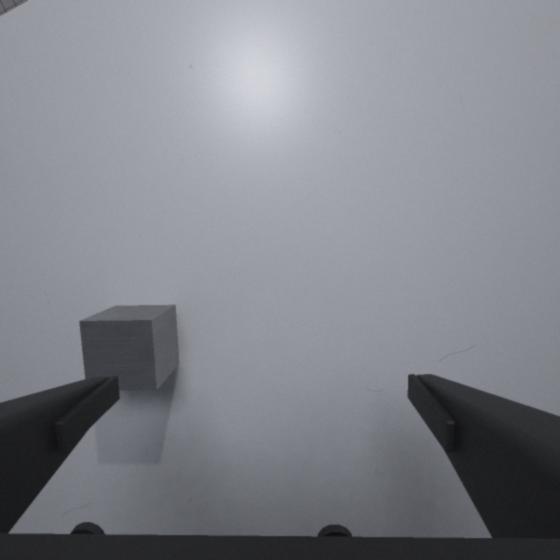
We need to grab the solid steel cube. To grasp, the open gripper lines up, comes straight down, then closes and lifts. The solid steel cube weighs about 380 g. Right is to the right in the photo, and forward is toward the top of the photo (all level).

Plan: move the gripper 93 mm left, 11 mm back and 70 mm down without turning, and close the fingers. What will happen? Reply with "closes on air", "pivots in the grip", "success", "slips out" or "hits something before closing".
success

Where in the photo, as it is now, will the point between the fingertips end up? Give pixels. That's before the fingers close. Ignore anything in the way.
(108, 350)

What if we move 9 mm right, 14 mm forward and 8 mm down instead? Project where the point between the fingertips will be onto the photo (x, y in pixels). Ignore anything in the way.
(286, 342)

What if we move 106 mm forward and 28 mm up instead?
(248, 20)

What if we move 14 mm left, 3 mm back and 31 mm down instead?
(237, 362)
